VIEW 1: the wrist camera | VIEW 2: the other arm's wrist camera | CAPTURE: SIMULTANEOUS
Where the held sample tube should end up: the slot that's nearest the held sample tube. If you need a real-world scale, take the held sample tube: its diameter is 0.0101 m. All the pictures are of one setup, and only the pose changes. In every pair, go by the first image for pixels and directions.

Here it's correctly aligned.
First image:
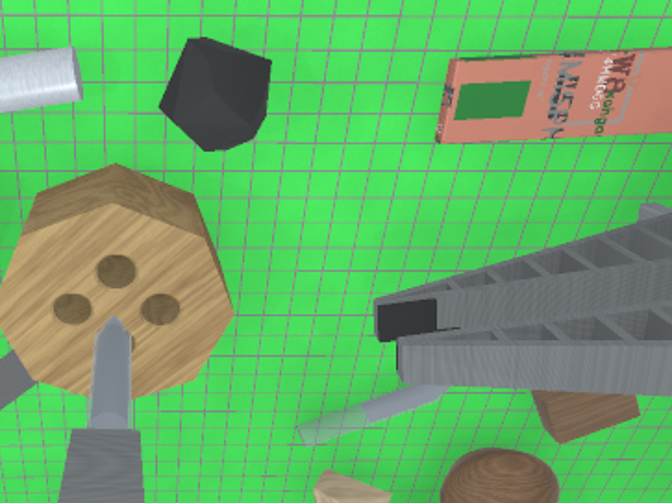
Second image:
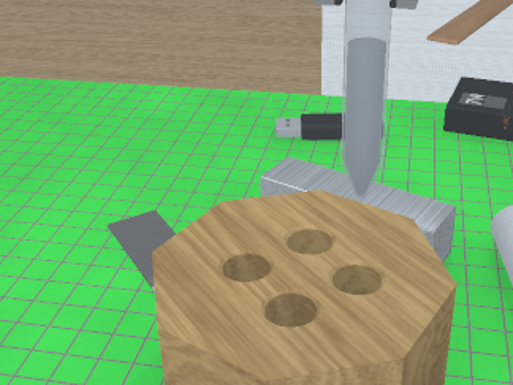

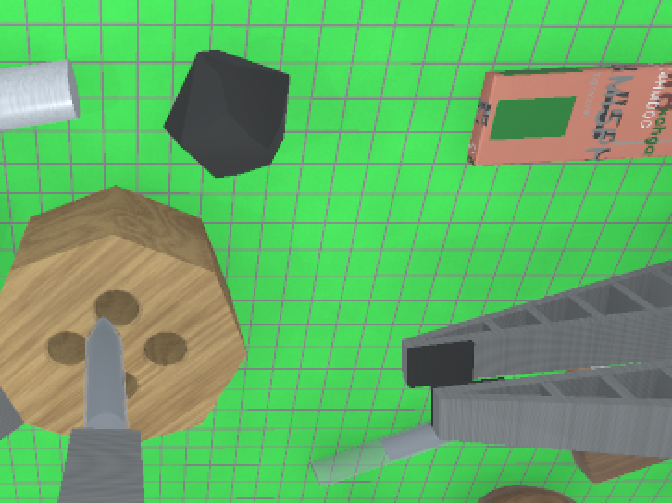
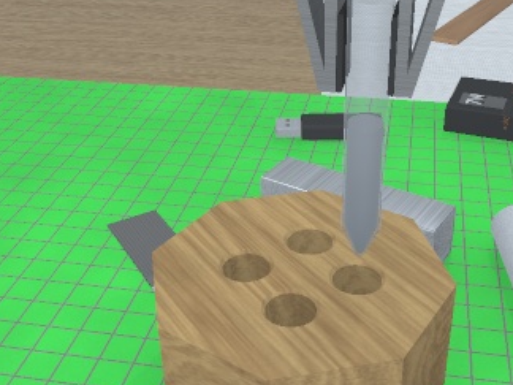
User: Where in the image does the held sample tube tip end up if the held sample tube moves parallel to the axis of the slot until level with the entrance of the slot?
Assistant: [104, 310]
